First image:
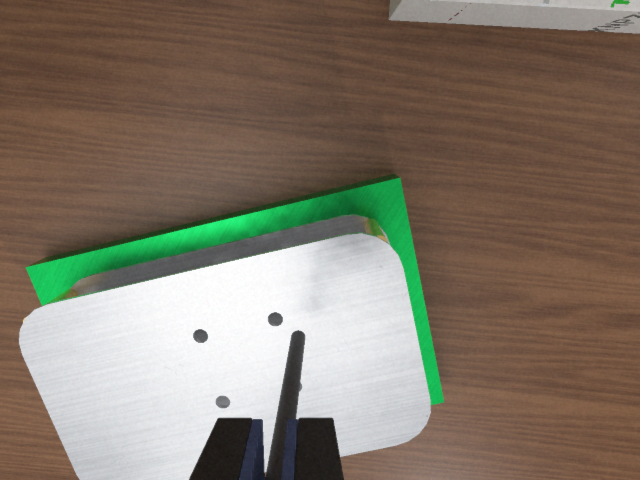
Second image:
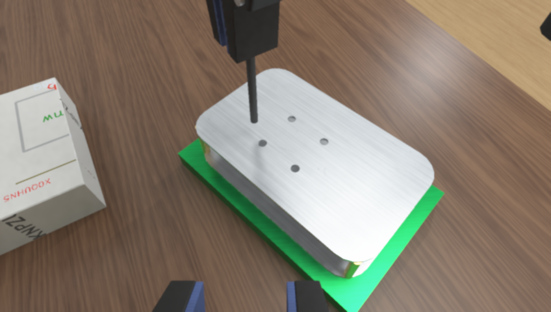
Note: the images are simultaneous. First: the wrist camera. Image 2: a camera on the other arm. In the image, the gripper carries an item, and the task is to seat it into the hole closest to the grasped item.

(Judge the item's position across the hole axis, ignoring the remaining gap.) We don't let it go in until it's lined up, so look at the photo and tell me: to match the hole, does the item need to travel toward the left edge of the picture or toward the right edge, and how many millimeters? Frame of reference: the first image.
Toward the left edge, 7.8 mm
